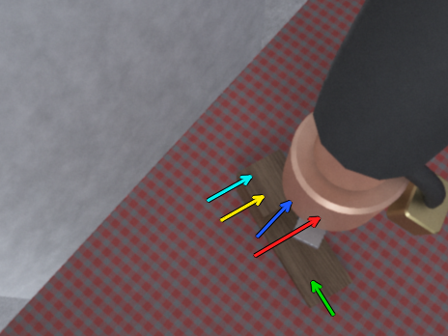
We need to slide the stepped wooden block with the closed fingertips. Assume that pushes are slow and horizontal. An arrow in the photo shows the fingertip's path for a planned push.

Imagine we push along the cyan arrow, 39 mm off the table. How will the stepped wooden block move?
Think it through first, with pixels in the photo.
The push goes from [208, 200] to [250, 176].
In the photo, it goes mostly right.
The center of mass is at [281, 211]. Projected to the push's height, it's at [283, 206].
The push's line passes above the center of mass.
Pushing right, above the center of mass, turns it clockwise.
Answer: It slides, and turns clockwise by about 15° (seen from above).
